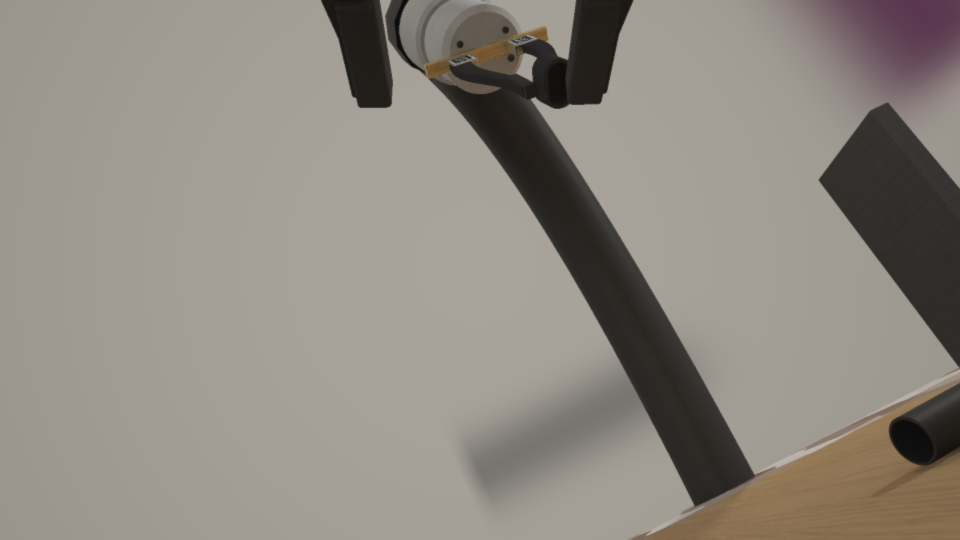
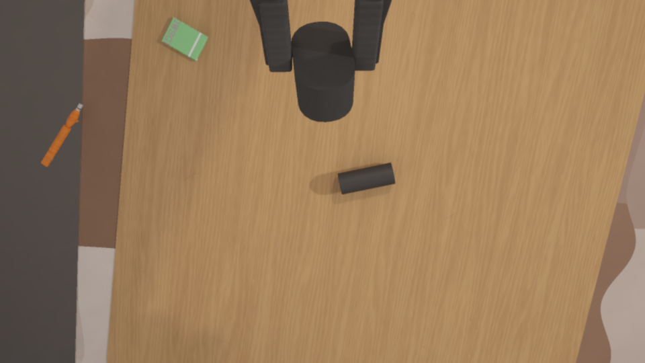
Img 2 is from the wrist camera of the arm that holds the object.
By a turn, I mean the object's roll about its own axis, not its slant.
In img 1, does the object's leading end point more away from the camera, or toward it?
Toward
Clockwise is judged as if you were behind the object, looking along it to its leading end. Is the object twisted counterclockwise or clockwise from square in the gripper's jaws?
Counterclockwise
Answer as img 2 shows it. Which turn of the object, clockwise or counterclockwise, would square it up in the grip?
Clockwise
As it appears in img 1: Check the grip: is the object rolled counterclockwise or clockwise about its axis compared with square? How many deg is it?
7° clockwise
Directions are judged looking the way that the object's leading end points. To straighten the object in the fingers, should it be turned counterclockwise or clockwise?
Clockwise
